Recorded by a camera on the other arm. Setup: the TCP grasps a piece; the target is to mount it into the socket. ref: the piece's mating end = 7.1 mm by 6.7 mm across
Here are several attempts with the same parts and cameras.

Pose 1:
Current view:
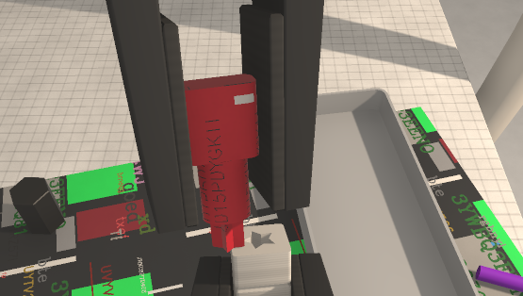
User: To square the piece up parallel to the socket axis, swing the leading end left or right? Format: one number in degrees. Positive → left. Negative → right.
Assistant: 1
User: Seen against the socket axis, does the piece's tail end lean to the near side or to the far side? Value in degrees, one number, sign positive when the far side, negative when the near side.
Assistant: -1
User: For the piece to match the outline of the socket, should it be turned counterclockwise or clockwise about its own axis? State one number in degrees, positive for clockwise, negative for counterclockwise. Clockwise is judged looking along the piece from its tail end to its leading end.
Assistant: 8
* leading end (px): [229, 243]
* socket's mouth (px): [258, 239]
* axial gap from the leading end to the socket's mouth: 0.2 mm

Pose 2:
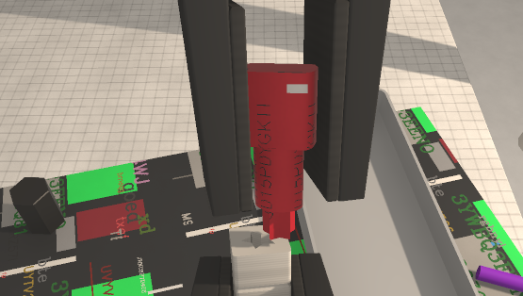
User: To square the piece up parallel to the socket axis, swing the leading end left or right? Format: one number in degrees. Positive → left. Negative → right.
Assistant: 0
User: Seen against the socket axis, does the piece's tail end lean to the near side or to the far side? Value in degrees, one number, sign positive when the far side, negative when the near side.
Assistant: 0
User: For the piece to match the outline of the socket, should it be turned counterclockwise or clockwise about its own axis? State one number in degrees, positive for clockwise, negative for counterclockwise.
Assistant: -24
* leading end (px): [279, 233]
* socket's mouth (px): [258, 239]
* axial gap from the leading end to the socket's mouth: 1.9 mm

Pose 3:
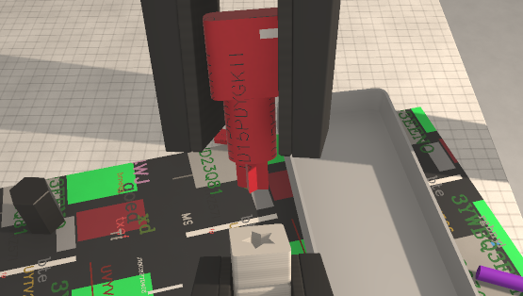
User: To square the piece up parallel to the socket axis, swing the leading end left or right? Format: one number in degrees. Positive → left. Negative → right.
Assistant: 1
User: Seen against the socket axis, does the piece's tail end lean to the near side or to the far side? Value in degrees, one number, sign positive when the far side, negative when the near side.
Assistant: -5
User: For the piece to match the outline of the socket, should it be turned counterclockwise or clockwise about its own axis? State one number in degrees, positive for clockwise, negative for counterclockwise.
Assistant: -6
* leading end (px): [254, 185]
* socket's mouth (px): [258, 239]
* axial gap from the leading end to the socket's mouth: 11.2 mm

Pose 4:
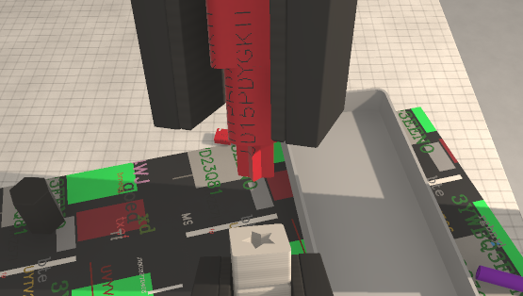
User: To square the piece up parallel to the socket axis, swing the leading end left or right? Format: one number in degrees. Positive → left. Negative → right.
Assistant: 0
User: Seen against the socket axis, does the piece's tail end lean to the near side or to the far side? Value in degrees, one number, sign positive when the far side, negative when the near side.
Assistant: 0
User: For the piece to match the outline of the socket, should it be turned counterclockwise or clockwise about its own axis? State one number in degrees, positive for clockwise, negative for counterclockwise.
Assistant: 0
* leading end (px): [257, 174]
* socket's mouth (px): [258, 239]
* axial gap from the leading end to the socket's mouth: 18.7 mm

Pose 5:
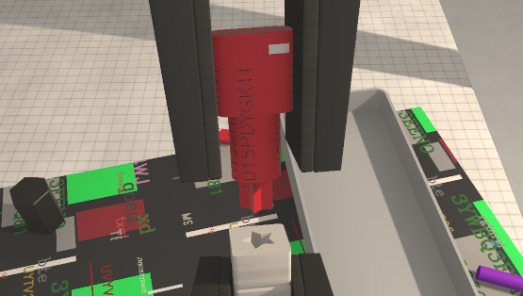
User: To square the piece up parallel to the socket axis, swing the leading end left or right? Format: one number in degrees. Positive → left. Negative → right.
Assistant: 0
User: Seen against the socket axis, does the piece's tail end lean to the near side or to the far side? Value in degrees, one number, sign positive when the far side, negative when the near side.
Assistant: 0
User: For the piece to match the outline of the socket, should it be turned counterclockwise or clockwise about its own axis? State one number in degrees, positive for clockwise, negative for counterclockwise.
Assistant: 0
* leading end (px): [257, 205]
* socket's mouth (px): [258, 239]
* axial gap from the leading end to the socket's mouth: 8.5 mm

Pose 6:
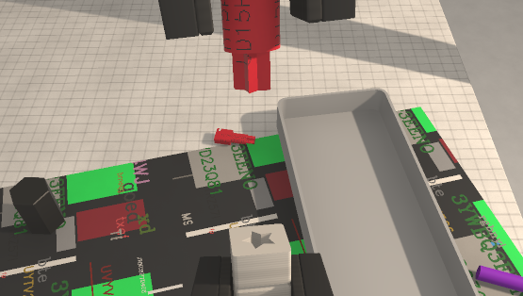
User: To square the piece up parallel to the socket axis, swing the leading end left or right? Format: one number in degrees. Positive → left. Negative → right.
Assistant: 0
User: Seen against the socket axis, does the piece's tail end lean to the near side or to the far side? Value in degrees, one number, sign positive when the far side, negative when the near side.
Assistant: -2
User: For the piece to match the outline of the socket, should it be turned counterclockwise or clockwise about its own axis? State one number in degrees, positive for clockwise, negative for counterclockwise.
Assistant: -1
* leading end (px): [253, 88]
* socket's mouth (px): [258, 239]
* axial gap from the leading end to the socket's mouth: 33.7 mm

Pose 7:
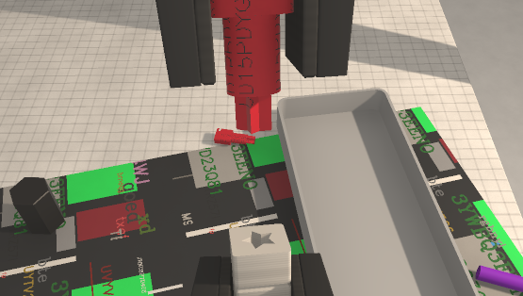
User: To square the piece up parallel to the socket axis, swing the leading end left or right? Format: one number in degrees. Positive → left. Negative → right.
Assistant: 0
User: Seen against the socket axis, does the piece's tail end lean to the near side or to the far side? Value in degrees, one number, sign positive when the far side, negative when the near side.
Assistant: 0
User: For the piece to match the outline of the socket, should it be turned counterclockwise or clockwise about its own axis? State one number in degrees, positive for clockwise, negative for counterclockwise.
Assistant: 0
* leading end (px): [255, 128]
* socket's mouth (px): [258, 239]
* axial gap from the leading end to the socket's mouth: 25.7 mm

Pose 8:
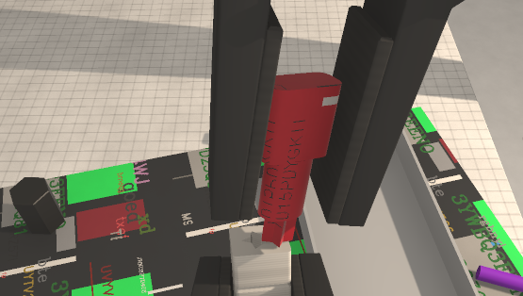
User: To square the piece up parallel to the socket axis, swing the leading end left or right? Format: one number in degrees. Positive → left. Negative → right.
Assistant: -8
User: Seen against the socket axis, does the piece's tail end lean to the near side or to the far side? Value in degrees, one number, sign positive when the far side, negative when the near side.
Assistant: -6
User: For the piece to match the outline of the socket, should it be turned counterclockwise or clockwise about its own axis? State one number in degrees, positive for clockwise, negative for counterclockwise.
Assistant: 22
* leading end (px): [275, 237]
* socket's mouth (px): [258, 239]
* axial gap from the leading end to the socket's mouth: 0.7 mm
